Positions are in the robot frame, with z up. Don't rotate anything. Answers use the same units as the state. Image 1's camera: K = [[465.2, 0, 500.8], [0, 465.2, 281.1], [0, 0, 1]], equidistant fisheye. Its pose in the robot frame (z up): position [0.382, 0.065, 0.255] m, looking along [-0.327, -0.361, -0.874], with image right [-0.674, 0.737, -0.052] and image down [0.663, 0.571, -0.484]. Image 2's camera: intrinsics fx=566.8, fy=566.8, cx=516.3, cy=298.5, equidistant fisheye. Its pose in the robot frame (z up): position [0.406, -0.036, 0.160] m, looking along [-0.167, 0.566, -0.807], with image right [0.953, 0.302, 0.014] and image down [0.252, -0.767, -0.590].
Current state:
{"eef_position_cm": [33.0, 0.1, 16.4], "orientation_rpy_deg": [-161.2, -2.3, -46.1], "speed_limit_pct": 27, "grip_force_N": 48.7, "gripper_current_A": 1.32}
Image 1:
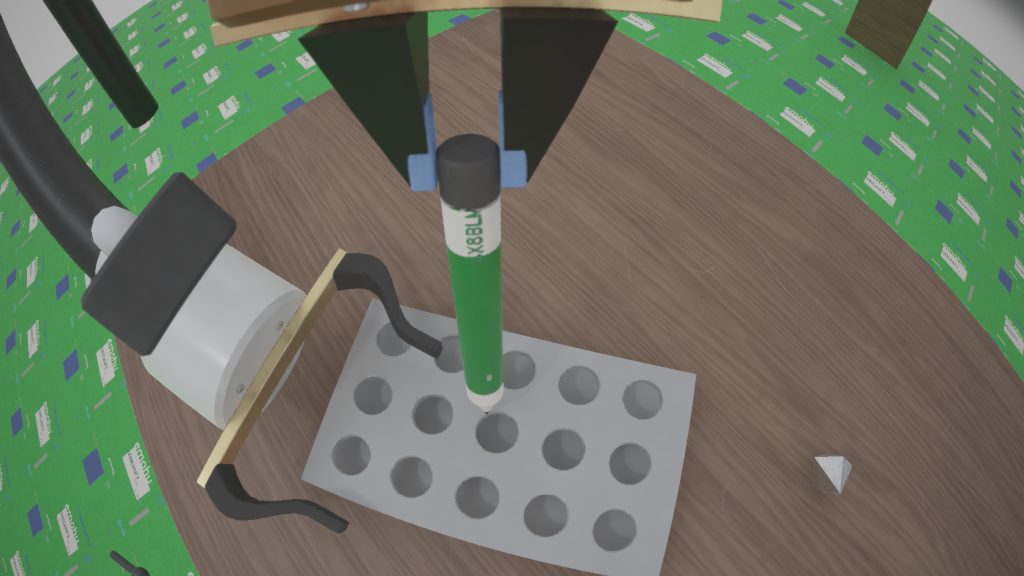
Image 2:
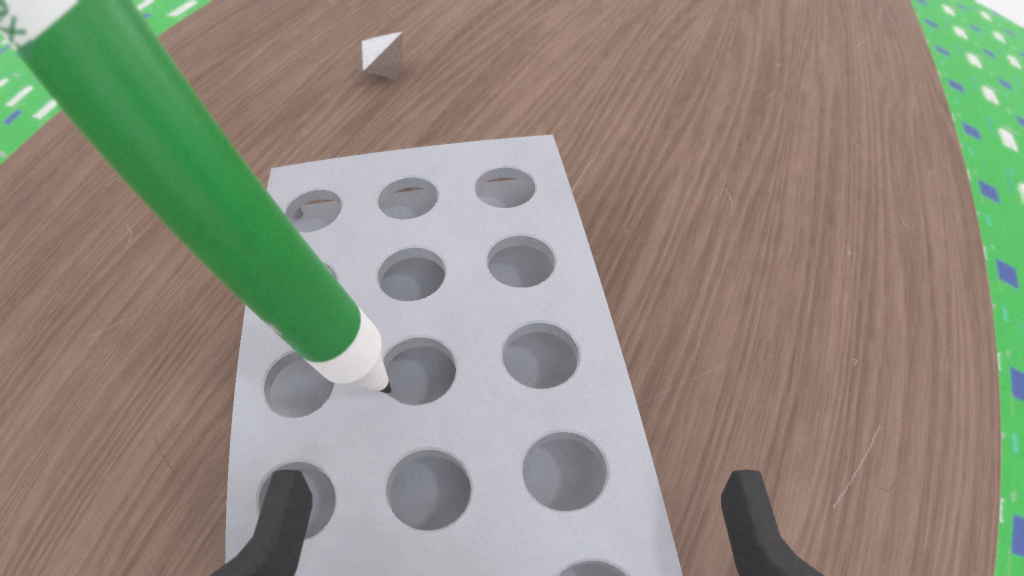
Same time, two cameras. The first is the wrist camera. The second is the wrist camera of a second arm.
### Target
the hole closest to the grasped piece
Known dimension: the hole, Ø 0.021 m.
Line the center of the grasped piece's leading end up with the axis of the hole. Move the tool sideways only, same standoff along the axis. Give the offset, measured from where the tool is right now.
[0.4, 1.0, 0.0]
